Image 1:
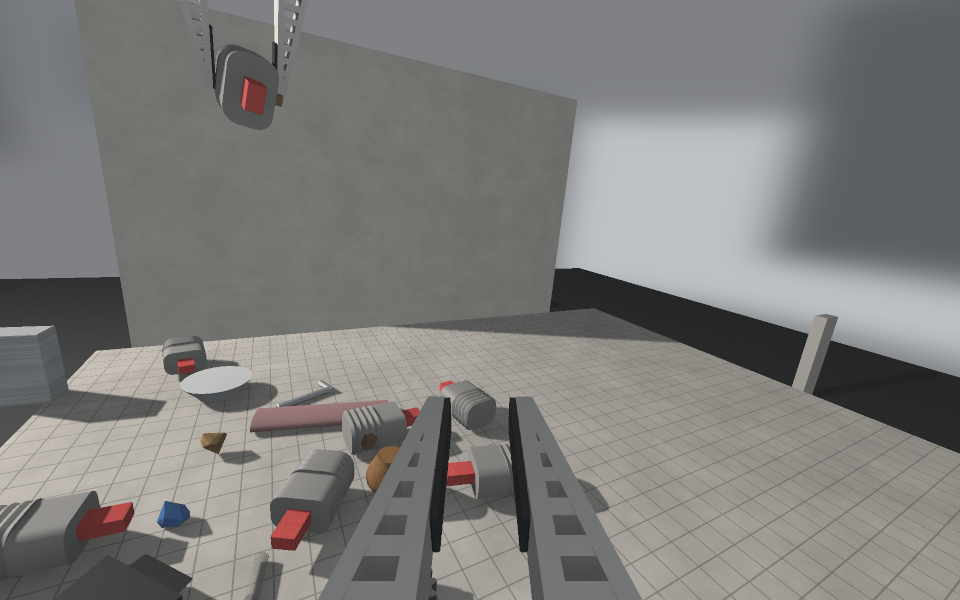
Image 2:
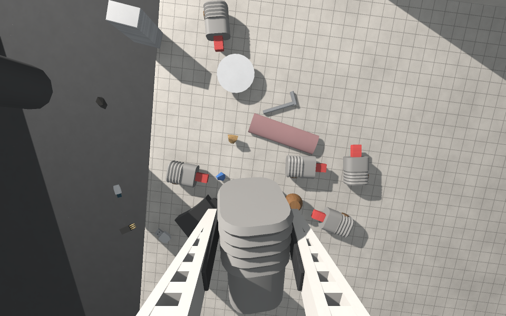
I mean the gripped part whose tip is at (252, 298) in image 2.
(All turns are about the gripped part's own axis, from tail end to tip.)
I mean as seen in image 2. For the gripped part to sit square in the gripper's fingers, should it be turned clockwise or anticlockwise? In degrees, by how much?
9 degrees clockwise

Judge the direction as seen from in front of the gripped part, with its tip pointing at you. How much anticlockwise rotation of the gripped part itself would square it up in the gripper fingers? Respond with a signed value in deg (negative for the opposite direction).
9

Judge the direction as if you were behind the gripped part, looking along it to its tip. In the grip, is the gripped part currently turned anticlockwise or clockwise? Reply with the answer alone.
anticlockwise
